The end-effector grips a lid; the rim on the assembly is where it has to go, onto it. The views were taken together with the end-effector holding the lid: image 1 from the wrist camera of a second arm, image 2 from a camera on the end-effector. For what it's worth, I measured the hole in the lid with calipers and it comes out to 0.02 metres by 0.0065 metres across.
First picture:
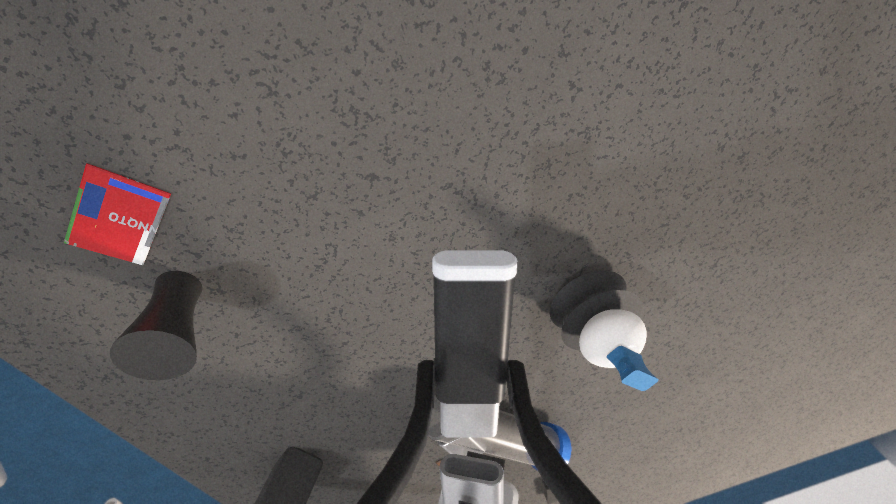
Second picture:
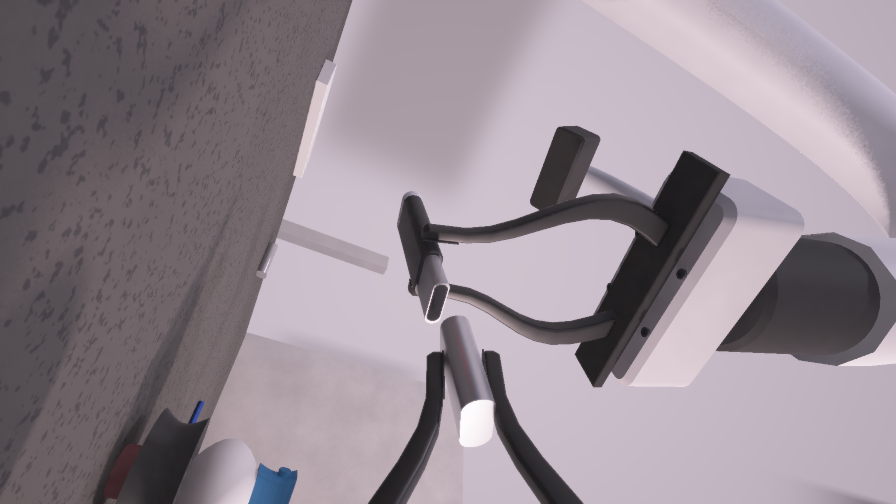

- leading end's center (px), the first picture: (471, 468)
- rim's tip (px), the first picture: (468, 430)
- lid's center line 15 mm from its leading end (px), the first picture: (472, 493)
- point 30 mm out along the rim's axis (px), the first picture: (467, 483)
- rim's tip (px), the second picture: (437, 303)
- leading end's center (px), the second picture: (454, 339)
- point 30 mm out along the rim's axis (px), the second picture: (456, 365)
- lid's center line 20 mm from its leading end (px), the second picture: (467, 388)
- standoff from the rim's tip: 17.2 mm
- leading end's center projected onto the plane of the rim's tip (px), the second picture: (443, 306)
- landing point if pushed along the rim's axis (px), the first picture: (472, 436)
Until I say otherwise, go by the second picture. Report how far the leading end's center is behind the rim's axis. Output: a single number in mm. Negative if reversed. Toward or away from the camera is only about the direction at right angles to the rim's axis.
2.2
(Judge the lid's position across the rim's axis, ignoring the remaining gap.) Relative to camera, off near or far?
Far
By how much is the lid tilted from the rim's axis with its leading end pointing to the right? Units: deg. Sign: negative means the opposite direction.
2.2
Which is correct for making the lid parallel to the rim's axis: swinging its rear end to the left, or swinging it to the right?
right
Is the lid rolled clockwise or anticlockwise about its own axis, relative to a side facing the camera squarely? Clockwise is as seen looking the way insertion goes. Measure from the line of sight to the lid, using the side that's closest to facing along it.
clockwise
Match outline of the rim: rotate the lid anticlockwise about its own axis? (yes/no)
no
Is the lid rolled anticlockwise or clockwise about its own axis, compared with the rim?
anticlockwise
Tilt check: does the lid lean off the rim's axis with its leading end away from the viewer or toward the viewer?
toward
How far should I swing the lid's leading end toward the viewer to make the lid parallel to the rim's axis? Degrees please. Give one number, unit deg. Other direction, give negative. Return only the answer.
-2.5
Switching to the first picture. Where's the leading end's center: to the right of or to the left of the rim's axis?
right
